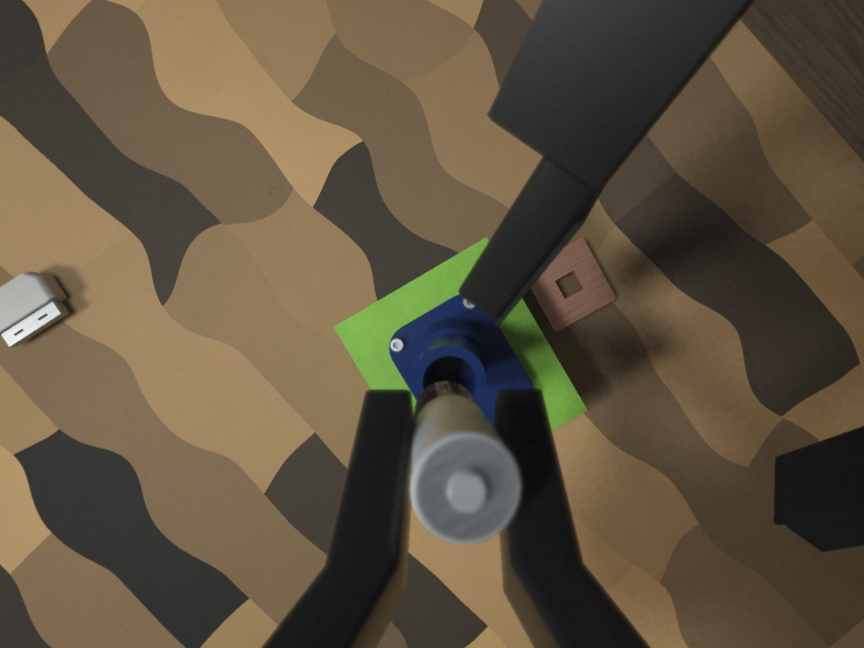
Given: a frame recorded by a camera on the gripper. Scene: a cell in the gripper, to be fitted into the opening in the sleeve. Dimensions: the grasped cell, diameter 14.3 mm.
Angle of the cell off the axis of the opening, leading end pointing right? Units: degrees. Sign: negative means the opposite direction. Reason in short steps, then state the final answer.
Leading end at (445, 412)
50 mm back along its center line: (466, 488)
If it were straight, that would be at (438, 526)
The difference has a component of 28.7 px right
At about 7.83 px/mm, that's 28.7 / 7.83 = 3.7 mm
Its back end leans asin(3.7 / 50) = 4° that way, so its leading end points left
So: -4

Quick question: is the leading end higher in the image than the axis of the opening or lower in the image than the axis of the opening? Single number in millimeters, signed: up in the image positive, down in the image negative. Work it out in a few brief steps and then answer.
Leading end at (445, 412), opening at (449, 382)
Gap along the axis ≈ 34.2 mm
Pushed straight in, it lands at (447, 379)
Its miss has a component of 3.6 px up in the image
Scale that way ≈ 3.28 px/mm
Offset = 3.6 / 3.28 = 1.1 mm
So: +1.1

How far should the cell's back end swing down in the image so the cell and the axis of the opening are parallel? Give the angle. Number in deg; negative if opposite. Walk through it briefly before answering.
Leading end at (445, 412)
50 mm back along its center line: (466, 488)
If it were straight, that would be at (438, 526)
The difference has a component of 35.7 px up in the image
At about 7.72 px/mm, that's 35.7 / 7.72 = 4.6 mm
Its back end leans asin(4.6 / 50) = 5° that way, so its leading end points down in the image
So: +5

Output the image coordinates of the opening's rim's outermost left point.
(422, 382)

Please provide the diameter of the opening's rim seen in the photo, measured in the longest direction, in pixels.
54

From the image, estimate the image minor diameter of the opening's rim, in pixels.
53

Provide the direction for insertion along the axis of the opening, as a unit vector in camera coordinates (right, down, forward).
[-0.02, -0.03, 1.00]

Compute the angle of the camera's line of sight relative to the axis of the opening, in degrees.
13

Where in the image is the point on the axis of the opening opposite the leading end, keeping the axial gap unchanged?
(448, 416)
